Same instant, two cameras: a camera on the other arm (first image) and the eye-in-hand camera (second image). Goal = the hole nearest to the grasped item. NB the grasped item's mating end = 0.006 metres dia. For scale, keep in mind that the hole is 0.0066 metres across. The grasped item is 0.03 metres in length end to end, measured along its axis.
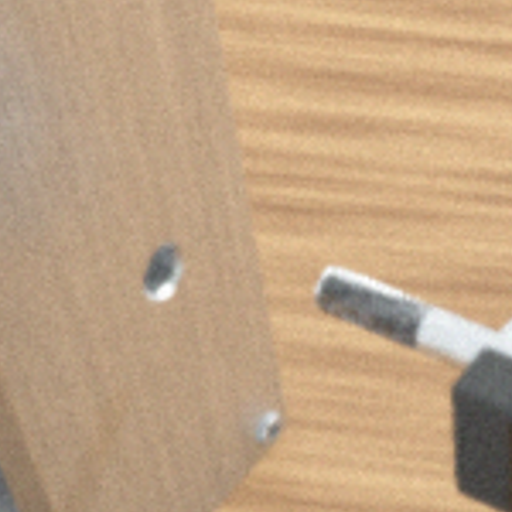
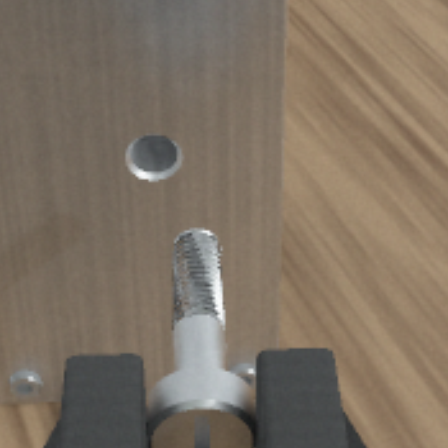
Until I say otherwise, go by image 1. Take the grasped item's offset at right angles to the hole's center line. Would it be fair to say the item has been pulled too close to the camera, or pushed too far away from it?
pushed

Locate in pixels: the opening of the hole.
(164, 271)

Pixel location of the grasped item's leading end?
(327, 287)

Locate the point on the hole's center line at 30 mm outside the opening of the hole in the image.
(360, 357)

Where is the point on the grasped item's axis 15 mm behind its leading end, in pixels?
(432, 331)

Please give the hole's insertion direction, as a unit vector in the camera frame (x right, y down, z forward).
[-0.83, -0.39, 0.39]

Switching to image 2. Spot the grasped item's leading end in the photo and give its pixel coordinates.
(196, 245)

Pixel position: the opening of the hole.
(153, 157)

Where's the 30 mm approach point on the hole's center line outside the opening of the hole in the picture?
(150, 312)

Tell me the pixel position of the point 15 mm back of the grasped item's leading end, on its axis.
(199, 336)

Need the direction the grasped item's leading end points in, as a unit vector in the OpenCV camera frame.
[-0.03, -0.56, 0.83]

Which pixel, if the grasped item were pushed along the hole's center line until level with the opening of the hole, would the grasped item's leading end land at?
(193, 140)

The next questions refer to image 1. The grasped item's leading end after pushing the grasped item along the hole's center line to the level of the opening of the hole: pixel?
(187, 228)

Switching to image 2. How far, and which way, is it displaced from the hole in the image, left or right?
6 mm right
